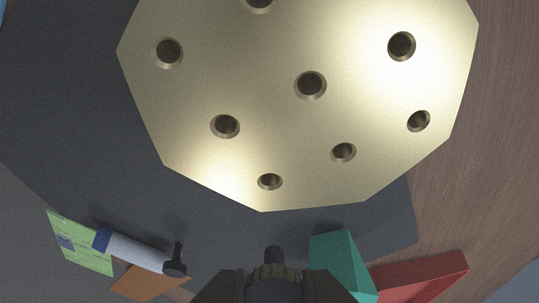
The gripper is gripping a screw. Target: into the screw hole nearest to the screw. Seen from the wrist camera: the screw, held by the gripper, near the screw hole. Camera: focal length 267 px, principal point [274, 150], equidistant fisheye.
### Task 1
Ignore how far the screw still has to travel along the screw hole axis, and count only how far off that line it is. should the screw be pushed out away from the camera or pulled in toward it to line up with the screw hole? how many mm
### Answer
pulled in toward the camera, 3.0 mm

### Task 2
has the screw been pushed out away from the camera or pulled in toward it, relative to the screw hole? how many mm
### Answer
pushed out away from the camera, 3.0 mm

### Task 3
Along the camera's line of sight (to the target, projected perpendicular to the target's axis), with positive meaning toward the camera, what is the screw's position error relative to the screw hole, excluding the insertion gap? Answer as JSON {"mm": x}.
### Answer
{"mm": -3.0}

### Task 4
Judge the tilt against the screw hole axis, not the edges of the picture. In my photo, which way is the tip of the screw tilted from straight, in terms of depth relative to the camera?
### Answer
Away from the camera

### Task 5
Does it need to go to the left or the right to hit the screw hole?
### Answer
left

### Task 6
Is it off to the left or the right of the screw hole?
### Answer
right

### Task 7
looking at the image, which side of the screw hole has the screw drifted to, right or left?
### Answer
right
